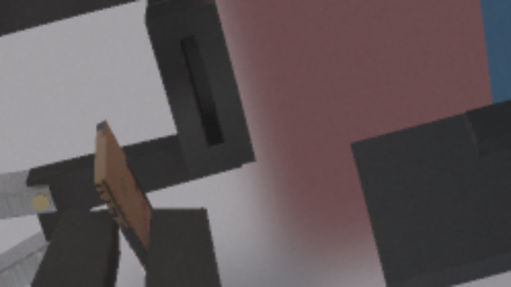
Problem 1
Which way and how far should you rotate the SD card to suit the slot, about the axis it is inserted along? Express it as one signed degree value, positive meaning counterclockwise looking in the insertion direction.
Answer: -10°

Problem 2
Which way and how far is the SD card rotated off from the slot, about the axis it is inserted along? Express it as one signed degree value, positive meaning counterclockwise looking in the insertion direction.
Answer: +10°

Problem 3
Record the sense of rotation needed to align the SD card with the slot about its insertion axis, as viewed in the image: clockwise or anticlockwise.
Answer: clockwise

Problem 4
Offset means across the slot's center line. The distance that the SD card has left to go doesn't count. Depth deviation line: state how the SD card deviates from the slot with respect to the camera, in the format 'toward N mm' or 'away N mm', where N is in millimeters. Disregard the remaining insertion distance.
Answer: away 12 mm

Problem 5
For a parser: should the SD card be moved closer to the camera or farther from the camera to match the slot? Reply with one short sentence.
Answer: It should be moved closer to the camera.

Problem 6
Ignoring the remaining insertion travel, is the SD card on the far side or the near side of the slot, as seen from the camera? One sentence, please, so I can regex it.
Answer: It is on the far side.

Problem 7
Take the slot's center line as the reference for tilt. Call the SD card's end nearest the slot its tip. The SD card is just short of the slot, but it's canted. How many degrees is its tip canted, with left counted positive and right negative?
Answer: +4°

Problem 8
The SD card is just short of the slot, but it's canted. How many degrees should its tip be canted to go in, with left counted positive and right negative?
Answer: -4°

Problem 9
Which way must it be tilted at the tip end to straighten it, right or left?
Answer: right

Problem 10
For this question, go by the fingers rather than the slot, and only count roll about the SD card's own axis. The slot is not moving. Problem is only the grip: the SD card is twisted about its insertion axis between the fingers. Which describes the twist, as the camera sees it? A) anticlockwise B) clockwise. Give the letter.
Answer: A

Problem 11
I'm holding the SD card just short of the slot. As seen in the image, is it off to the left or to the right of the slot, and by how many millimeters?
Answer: To the left, 15 mm

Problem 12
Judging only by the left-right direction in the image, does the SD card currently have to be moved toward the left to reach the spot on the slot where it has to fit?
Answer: No

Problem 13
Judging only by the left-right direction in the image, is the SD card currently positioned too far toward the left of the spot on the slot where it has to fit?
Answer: Yes

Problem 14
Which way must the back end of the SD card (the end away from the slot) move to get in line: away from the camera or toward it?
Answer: Away from the camera

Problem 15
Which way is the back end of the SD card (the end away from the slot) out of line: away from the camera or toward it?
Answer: Toward it

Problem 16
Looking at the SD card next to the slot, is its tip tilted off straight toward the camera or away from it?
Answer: Its tip is tilted off away from the camera.
